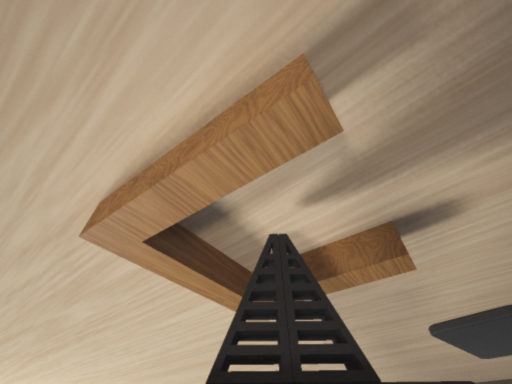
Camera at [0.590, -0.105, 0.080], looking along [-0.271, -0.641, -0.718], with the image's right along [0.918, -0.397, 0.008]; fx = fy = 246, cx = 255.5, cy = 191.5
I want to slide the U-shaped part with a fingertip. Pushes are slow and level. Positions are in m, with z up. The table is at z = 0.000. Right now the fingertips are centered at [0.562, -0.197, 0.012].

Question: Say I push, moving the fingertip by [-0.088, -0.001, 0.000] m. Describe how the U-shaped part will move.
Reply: It slides along with almost no turn.
